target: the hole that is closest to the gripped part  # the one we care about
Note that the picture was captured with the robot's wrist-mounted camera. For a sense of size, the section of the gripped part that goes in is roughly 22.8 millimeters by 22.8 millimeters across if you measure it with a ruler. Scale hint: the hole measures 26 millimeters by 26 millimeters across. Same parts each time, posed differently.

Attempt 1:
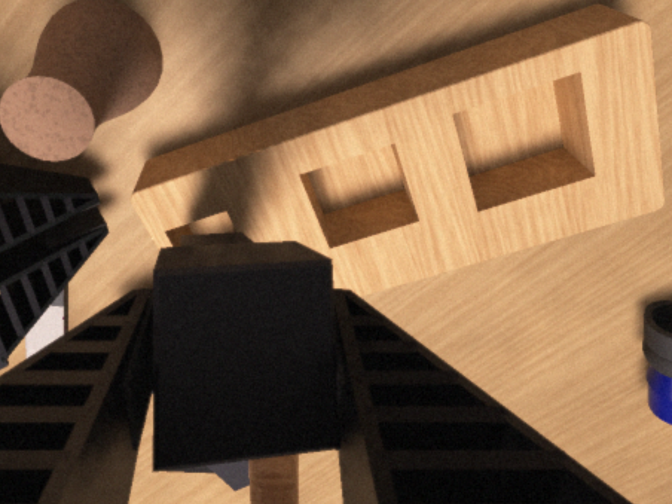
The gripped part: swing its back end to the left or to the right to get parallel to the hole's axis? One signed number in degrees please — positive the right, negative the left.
-4
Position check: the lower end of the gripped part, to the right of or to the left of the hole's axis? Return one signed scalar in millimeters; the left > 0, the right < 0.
-2.2
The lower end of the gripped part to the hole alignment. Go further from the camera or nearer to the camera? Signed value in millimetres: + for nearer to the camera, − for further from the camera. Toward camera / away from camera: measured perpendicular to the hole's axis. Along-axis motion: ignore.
0.3
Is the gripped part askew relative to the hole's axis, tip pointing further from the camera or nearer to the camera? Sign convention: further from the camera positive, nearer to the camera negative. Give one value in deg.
34
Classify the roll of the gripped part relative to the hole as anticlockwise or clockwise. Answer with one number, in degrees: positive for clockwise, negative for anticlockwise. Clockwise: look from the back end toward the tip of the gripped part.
22
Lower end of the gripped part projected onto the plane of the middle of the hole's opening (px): (214, 248)

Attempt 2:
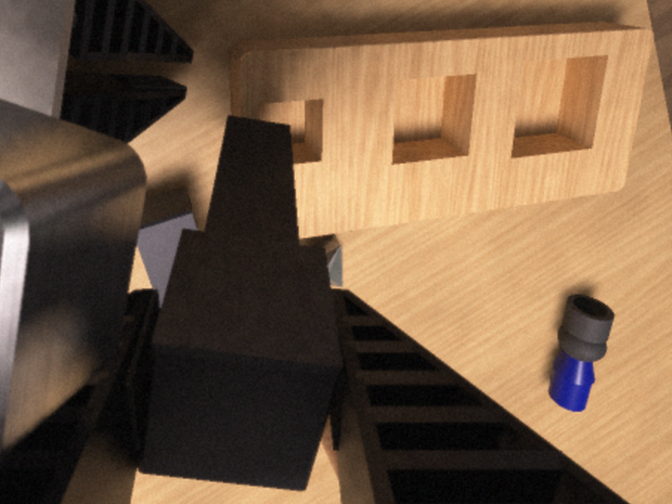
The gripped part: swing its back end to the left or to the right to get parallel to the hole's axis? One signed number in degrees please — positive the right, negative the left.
14
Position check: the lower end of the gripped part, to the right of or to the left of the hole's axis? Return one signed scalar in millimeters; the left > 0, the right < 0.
16.0
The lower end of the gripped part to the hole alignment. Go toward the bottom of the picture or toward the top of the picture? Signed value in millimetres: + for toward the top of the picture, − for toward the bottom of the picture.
1.4
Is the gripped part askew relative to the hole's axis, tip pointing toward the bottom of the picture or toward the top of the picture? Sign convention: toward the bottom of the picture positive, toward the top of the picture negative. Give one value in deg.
-6
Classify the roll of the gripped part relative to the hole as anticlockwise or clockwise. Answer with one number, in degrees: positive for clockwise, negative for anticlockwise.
10
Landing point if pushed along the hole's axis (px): (250, 140)

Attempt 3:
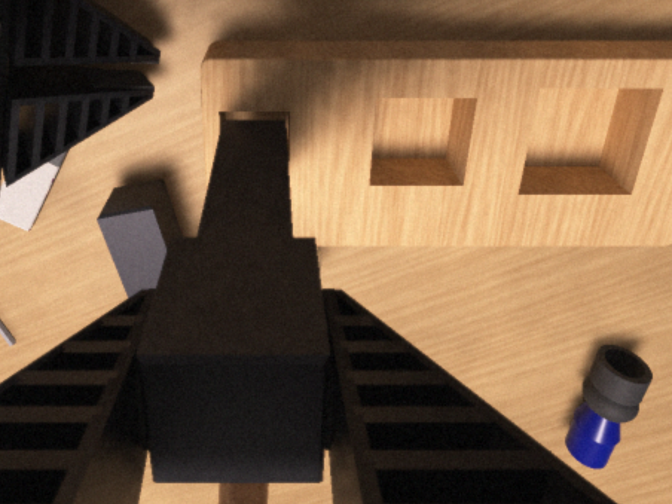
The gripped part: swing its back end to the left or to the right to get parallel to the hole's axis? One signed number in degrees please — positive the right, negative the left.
0
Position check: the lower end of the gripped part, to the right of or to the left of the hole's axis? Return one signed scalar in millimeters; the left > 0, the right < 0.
0.0
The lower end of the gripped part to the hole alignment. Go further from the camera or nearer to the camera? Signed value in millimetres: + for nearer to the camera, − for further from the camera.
0.0
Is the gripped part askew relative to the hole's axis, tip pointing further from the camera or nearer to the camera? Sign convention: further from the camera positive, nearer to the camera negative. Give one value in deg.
0
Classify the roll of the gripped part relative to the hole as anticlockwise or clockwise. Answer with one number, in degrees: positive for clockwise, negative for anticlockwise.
0
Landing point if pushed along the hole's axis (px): (254, 143)
